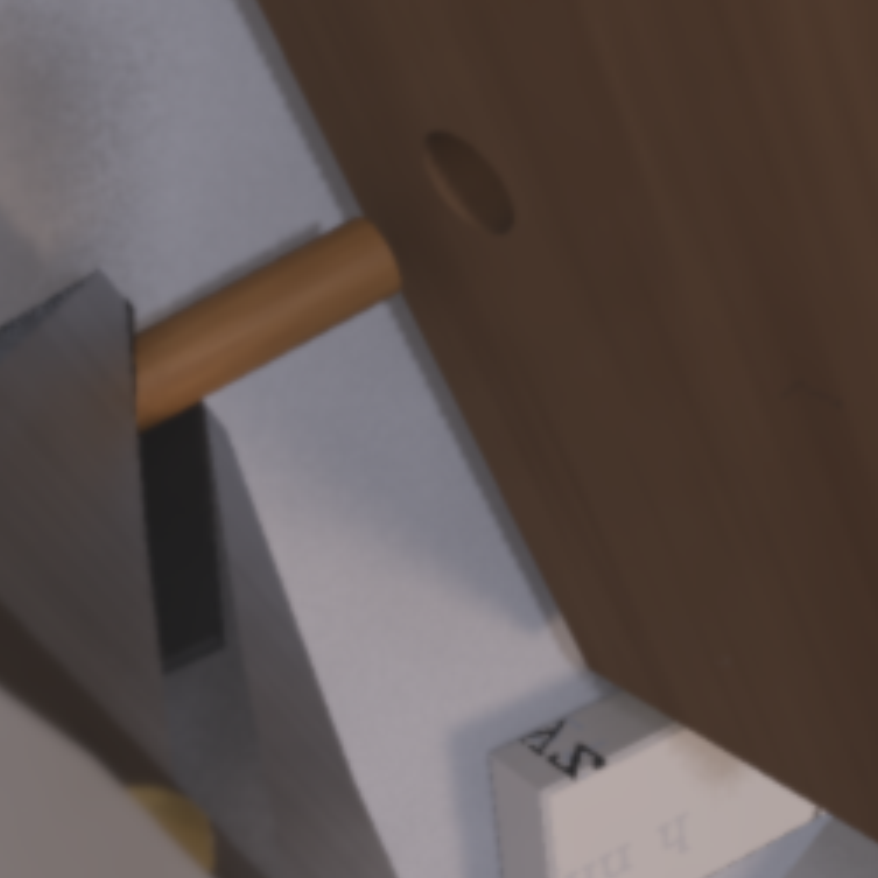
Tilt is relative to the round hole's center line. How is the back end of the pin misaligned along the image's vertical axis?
Tilted up
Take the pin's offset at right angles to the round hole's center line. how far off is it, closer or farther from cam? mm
farther, 13 mm
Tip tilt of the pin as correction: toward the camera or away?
As correction, the tip should be tilted 3° away from the camera.
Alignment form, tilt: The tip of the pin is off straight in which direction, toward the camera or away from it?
The tip is off straight by 3° toward the camera.
